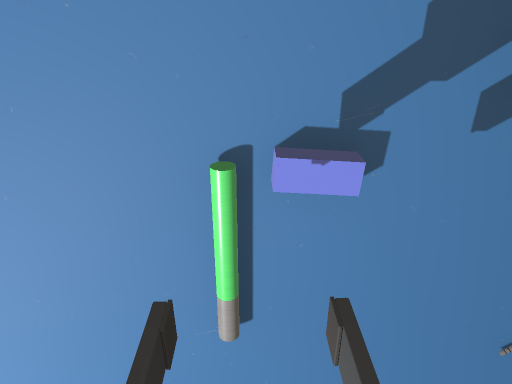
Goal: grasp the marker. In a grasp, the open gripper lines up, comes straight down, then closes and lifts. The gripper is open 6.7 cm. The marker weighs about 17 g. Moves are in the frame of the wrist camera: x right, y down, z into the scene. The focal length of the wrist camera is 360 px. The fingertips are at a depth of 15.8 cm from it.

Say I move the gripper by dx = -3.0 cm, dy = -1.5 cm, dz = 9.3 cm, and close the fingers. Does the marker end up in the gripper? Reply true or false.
true

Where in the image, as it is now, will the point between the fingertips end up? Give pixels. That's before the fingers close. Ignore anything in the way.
[209, 248]

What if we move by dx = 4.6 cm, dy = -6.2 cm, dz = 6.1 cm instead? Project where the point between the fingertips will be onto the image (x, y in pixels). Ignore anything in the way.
[328, 179]

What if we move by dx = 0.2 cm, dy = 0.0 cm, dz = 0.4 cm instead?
[256, 313]

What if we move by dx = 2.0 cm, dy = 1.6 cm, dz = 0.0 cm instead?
[296, 352]

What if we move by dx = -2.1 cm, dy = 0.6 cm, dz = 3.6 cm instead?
[213, 304]

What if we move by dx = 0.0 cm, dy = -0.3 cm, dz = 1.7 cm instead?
[252, 298]

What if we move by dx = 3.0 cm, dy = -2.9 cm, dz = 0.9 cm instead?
[317, 247]

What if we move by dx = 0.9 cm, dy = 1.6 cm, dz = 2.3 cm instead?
[269, 332]
